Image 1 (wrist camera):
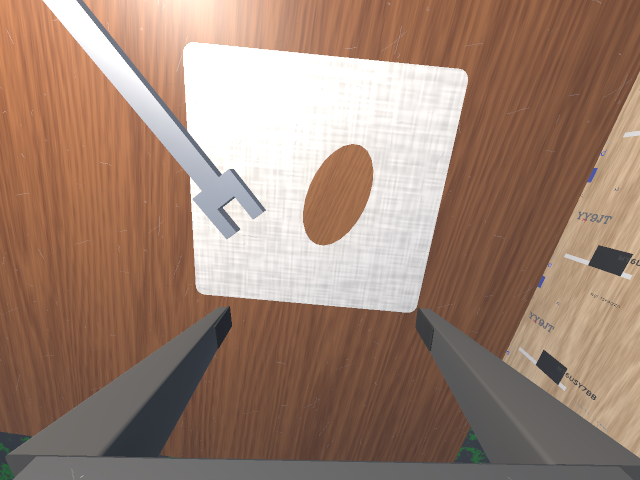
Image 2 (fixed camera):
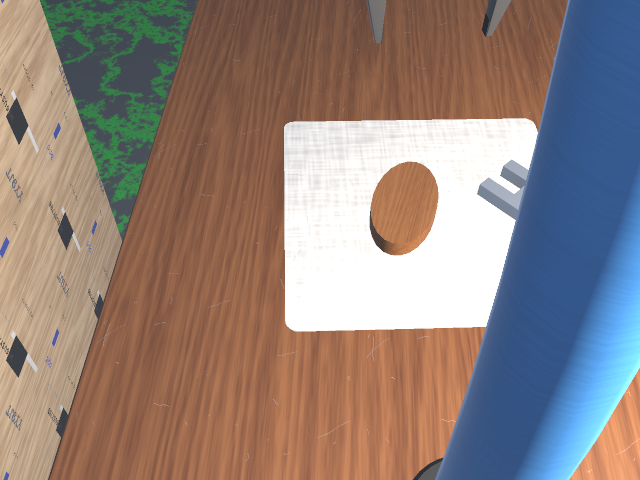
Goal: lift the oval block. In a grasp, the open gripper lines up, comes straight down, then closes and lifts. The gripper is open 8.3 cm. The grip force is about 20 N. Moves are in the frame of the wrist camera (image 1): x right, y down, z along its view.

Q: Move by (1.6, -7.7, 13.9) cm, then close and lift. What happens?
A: It's held firmly, and lifts cleanly.

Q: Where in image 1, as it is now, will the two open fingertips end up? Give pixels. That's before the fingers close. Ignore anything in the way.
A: (297, 198) and (377, 199)

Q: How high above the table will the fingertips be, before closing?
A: 0.8 cm

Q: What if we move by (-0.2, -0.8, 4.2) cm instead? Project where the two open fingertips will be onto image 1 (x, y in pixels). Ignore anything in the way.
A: (253, 281) and (385, 282)

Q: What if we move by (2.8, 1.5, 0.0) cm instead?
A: (293, 348) and (478, 350)
